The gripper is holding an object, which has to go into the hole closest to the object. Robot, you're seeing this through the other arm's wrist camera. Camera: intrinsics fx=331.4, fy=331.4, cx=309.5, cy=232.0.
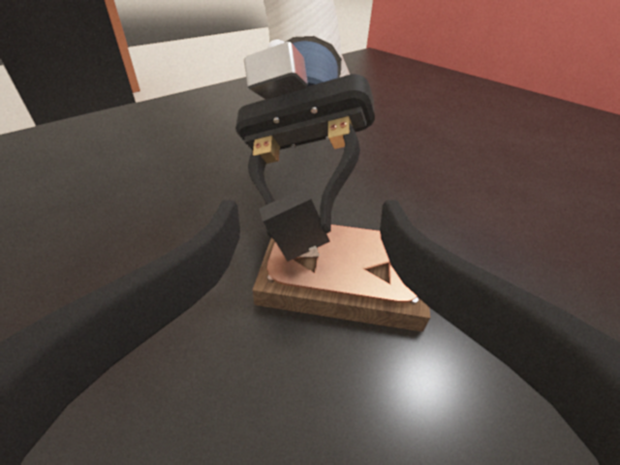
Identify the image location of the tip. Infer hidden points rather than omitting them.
(309, 250)
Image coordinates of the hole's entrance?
(308, 260)
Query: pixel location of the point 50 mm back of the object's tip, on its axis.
(285, 204)
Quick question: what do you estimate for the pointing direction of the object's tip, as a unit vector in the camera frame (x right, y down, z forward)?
[0.33, 0.67, 0.66]
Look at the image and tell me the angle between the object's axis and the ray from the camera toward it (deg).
46°
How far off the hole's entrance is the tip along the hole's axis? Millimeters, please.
8 mm
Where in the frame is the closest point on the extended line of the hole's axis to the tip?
(308, 253)
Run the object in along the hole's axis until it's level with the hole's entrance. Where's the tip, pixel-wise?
(308, 257)
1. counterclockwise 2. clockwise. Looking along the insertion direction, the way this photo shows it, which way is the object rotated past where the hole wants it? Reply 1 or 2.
1
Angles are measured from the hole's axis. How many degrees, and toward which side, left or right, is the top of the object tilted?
22 degrees, left
